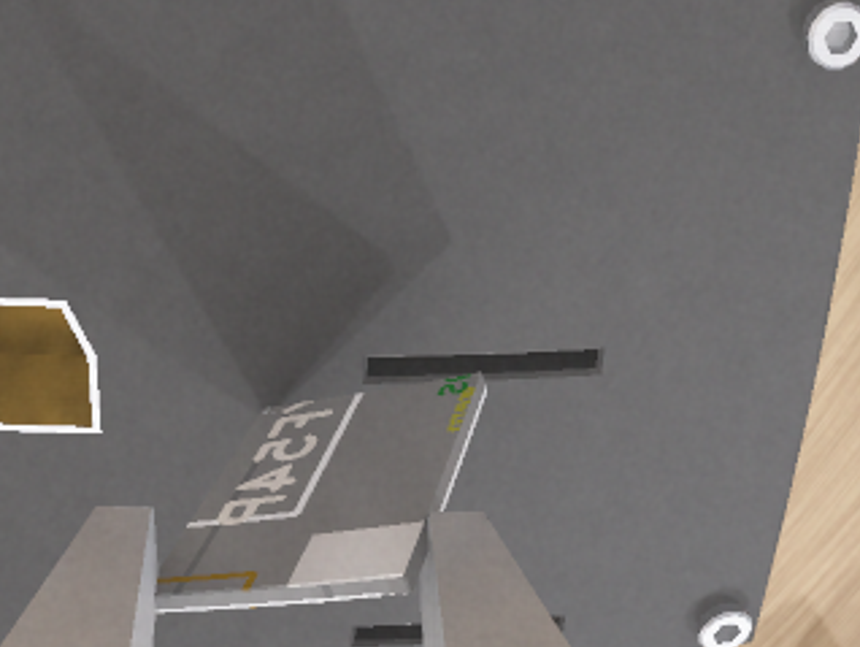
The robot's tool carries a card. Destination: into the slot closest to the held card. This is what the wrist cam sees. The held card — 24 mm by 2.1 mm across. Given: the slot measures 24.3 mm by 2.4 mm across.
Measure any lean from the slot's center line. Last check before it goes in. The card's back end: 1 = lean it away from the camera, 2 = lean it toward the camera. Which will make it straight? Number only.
1
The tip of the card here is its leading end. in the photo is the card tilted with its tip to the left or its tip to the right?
right
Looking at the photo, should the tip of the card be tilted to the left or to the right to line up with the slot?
To the left.
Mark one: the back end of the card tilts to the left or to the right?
left
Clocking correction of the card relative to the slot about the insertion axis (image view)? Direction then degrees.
CW 21 deg
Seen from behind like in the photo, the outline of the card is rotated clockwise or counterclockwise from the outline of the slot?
counterclockwise
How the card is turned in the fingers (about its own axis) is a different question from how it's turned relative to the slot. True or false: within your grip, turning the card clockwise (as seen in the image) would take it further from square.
False
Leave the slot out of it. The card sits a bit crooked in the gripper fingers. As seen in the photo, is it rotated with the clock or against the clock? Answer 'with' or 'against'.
against
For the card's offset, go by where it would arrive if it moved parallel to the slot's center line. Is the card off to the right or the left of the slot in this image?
The left
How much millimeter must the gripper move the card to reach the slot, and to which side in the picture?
12 mm to the right
